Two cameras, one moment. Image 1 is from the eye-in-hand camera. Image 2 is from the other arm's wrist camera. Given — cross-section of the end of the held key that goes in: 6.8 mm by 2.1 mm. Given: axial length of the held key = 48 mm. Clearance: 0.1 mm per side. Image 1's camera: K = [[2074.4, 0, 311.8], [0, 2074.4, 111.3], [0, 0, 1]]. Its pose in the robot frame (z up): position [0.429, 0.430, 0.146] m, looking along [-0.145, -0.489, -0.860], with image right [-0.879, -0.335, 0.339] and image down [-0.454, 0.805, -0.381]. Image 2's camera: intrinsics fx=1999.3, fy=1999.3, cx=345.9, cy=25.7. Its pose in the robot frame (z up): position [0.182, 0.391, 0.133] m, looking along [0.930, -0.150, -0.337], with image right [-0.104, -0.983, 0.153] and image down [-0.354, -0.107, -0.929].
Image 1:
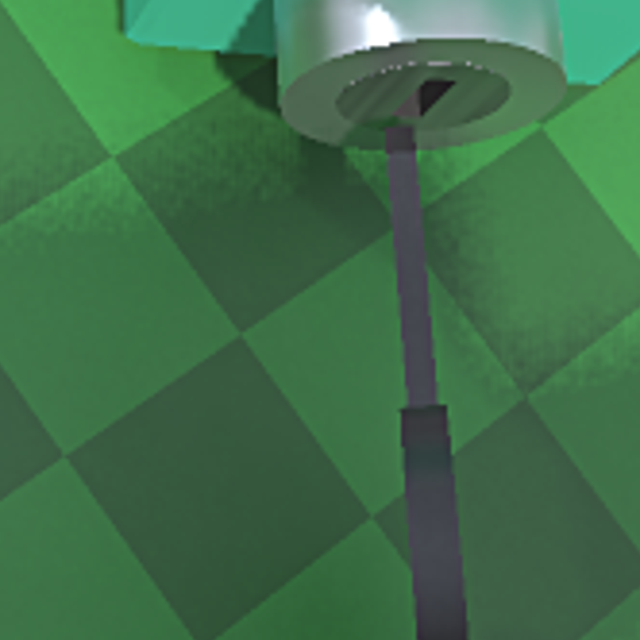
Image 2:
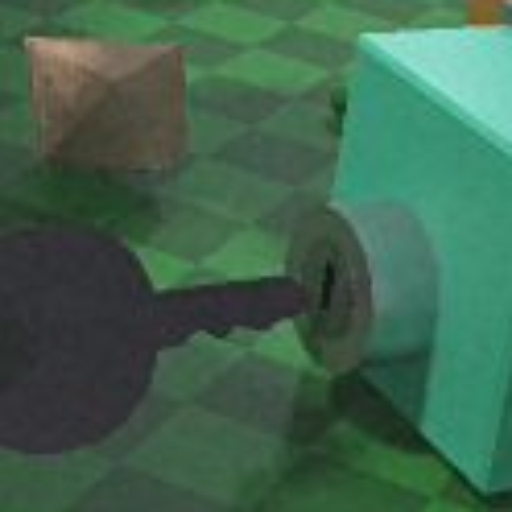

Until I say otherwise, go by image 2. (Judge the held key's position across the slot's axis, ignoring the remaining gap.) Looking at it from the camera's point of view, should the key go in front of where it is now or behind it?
front
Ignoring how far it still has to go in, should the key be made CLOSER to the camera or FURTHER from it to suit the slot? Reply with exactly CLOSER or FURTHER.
CLOSER
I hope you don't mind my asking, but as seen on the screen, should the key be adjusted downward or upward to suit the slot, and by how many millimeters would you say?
Upward, 1.0 mm
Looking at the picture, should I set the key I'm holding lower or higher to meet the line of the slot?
higher
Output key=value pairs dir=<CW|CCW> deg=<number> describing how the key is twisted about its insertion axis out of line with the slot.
dir=CCW deg=24
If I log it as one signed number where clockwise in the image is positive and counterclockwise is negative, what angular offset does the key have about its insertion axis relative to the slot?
-24°
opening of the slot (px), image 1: (423, 98)
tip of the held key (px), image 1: (399, 131)
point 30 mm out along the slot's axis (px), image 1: (461, 508)
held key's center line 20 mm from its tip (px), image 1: (422, 397)
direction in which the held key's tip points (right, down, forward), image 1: [-0.06, -0.92, 0.38]
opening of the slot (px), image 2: (327, 288)
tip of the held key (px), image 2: (307, 299)
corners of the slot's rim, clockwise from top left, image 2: (327, 259), (336, 268), (328, 318), (318, 309)
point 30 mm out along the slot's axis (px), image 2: (106, 319)
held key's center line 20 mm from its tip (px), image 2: (162, 320)
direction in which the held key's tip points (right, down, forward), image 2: [0.85, -0.05, 0.53]
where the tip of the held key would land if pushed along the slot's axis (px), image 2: (320, 297)
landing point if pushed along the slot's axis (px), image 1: (397, 107)
